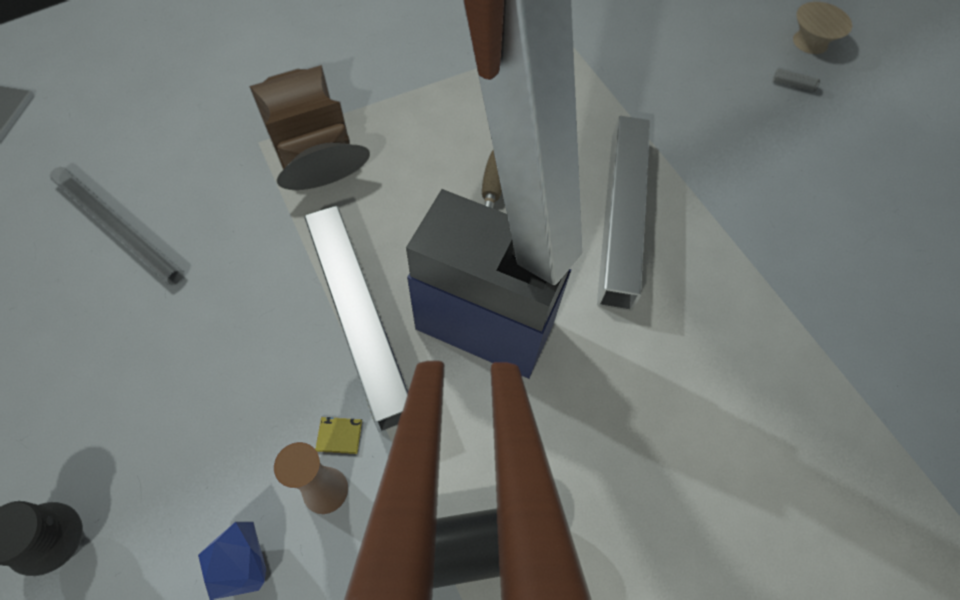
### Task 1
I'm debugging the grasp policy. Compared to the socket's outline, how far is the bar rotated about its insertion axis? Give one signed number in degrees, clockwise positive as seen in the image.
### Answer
15.4°

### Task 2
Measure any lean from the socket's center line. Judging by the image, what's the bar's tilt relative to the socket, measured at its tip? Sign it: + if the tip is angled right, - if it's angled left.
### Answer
12.1°

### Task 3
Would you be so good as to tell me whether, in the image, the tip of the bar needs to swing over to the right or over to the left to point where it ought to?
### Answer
It needs to swing 12.1° over to the left.

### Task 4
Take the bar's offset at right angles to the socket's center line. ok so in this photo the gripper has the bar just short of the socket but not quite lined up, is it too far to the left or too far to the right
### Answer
too far to the right

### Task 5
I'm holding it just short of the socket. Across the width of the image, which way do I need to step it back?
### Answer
To the left.
